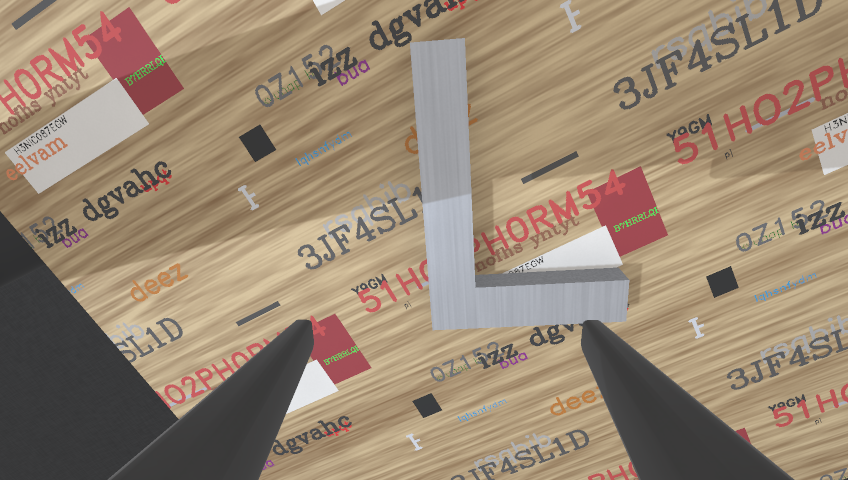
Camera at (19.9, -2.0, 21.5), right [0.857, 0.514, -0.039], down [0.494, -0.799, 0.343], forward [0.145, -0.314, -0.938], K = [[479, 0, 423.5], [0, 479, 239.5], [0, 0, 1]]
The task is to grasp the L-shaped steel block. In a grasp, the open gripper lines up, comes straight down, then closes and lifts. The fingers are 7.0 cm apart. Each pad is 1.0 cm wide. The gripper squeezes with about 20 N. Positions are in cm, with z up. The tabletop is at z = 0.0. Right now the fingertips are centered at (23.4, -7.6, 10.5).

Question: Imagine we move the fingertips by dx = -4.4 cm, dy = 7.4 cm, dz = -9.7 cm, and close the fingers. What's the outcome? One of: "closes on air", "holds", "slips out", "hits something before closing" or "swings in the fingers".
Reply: closes on air
